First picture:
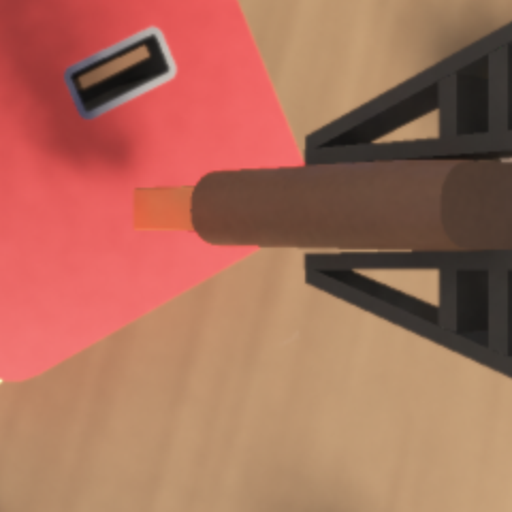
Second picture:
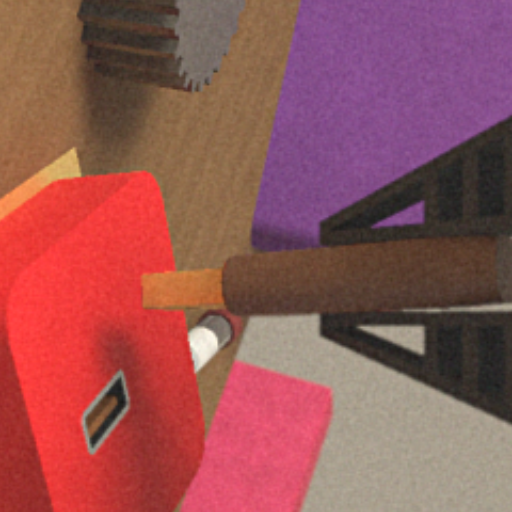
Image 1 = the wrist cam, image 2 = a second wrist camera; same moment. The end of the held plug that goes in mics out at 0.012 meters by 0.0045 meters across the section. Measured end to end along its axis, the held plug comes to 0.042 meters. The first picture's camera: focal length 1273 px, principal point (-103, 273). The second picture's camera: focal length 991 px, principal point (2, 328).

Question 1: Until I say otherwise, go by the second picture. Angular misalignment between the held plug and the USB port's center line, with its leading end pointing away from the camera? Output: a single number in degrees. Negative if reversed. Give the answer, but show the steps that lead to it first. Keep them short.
Leading end at (164, 293)
30 mm back along its center line: (396, 277)
If it were straight, that would be at (403, 288)
The difference has a component of 5.9 px towards the camera
At about 1.86 px/mm, that's 5.9 / 1.86 = 3.2 mm
Its rear end leans asin(3.2 / 30) = 6° that way, so its leading end points away from the camera
Answer: 6
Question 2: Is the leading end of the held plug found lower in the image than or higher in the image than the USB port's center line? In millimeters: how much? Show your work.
Leading end at (164, 293), USB port at (106, 411)
Gap along the axis ≈ 9.4 mm
Pushed straight in, it lands at (100, 294)
Its miss has a component of 116.8 px up in the image
Scale that way ≈ 7.21 px/mm
Offset = 116.8 / 7.21 = 16.2 mm
Answer: 16.2 mm higher
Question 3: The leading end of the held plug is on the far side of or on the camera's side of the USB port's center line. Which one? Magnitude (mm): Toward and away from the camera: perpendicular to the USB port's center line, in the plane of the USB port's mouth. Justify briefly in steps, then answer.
The second picture: leading end at (164, 293), USB port at (106, 411)
The first picture: leading end at (177, 210), USB port at (120, 72)
Let g be the gap along the axis, d the offset away from the second picture's camera, and s the offset downward in the second picture
s ≈ -16.2 mm
In the second picture it looks 7.0 mm out along the axis: 0.89 g + 0.45 d + 0.03 s = 7.0
In the first picture it looks 1.9 mm out along the axis: 0.5 g - 0.82 d + 0.28 s = 1.9
Solving: g = 9.5 mm, d = -2.1 mm
Answer: 2.1 mm to the camera's side
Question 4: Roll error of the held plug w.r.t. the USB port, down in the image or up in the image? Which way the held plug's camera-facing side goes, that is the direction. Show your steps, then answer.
Across its leading end, its midline runs from (163, 276) to (164, 310)
Matched to the USB port, that would run from (159, 277) to (168, 308)
So it's rolled about 26° up in the image
Answer: up
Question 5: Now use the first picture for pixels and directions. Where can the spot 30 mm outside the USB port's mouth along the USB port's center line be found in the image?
(279, 25)
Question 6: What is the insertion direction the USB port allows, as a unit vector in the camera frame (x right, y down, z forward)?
[-0.33, 0.00, 0.94]
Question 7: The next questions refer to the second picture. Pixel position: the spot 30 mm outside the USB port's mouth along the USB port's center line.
(325, 422)
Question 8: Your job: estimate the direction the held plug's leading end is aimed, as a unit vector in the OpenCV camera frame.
[-0.78, 0.04, 0.63]
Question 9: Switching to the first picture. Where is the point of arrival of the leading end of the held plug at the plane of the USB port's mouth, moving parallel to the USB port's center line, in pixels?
(133, 213)
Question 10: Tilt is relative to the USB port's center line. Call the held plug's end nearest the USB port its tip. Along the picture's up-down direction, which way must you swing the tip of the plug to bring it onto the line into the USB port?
Downward
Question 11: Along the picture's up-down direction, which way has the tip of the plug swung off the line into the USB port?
Upward
